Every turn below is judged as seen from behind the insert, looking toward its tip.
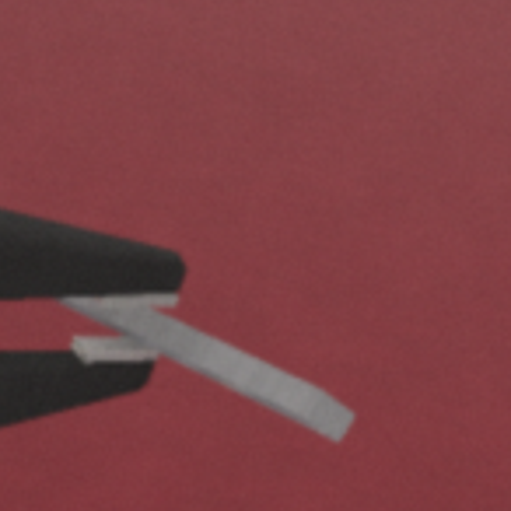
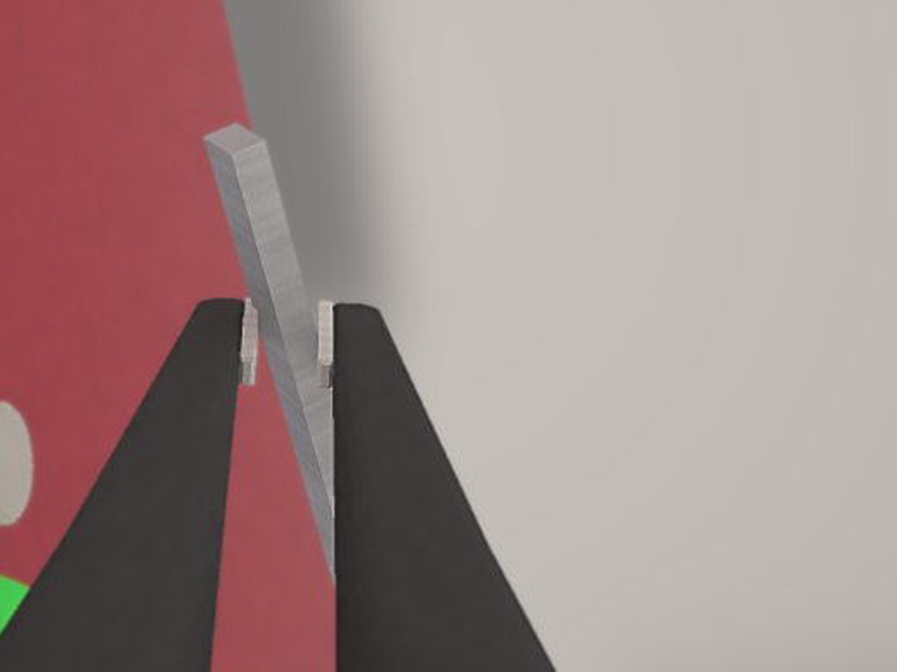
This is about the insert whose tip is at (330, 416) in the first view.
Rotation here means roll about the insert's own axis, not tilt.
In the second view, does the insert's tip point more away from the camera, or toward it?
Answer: Away
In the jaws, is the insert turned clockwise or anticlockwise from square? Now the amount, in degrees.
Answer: 30° anticlockwise
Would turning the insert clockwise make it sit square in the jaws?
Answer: Yes
